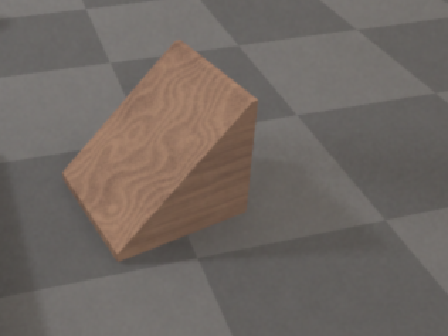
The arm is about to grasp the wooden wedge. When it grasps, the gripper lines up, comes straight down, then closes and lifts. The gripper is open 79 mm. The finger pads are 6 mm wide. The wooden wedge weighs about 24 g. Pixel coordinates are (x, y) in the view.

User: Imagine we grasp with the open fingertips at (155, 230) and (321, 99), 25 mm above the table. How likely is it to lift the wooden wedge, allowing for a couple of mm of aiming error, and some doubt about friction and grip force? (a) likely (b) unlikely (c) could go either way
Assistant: b
